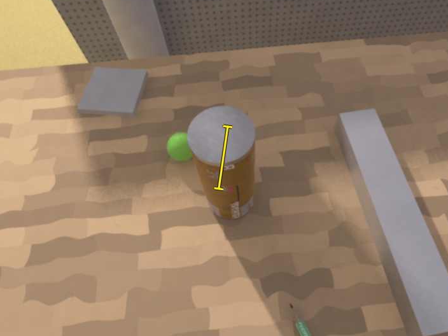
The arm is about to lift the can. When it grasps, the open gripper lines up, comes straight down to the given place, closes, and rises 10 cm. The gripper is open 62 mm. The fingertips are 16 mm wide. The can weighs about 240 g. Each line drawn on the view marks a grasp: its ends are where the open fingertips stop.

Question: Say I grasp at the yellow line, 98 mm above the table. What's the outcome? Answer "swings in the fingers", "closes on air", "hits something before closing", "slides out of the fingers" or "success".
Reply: success
